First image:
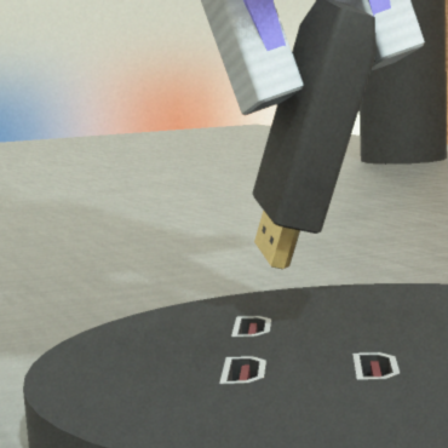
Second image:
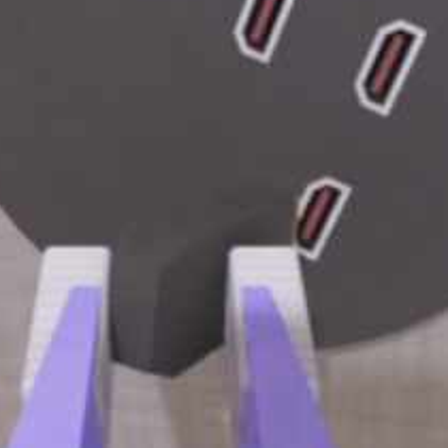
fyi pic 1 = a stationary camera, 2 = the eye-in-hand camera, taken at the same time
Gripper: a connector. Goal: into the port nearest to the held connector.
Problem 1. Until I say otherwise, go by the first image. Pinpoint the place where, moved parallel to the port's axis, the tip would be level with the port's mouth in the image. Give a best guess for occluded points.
(275, 326)

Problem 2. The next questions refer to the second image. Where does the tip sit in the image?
(284, 234)

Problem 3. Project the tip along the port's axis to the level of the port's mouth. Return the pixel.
(295, 201)

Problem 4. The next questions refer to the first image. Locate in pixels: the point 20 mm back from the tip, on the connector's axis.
(300, 160)

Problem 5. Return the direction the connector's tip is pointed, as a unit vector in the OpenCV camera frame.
[-0.26, 0.89, 0.37]

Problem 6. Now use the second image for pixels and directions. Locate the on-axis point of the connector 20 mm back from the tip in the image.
(234, 259)

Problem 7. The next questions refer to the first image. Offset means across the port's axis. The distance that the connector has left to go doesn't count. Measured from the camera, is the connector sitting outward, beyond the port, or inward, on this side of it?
Inward

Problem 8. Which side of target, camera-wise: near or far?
Near.

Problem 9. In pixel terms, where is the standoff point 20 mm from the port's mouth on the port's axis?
(247, 228)

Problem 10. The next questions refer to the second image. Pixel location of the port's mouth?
(315, 217)

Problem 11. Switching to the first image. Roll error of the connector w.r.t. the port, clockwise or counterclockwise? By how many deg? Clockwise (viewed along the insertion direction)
17.2° counterclockwise

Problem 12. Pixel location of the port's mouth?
(252, 326)

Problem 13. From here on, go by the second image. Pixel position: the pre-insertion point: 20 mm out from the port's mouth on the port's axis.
(301, 266)

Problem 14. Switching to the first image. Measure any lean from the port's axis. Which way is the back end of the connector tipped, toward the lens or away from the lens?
Toward the lens

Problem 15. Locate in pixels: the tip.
(272, 256)

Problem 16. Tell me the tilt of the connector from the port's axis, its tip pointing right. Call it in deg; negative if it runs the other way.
-17.9

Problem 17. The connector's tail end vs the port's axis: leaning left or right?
right
